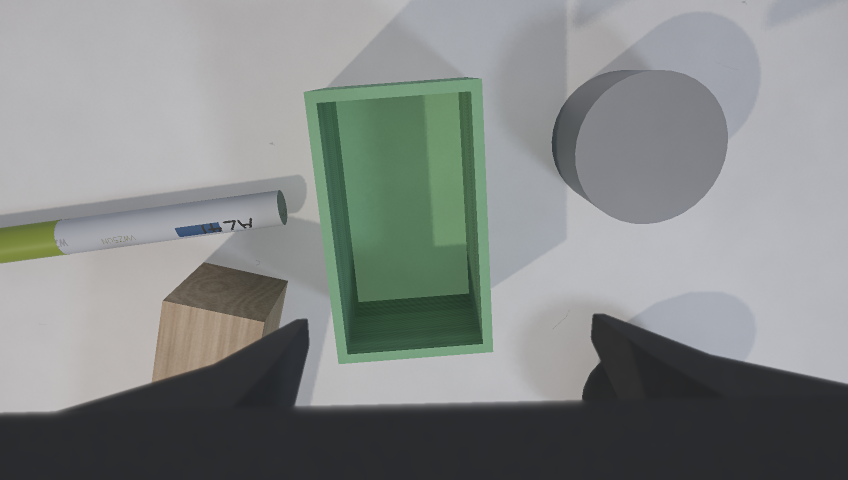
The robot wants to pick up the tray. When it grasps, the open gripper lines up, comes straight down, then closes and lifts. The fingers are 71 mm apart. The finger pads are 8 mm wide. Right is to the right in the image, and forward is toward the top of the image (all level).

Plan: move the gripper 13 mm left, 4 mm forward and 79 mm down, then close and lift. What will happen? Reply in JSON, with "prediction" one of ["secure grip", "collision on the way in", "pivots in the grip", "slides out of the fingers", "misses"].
{"prediction": "secure grip"}

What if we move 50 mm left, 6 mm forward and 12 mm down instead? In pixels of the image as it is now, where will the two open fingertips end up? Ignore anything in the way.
[126, 293] and [394, 289]

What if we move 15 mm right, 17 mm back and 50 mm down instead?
[380, 312] and [585, 309]
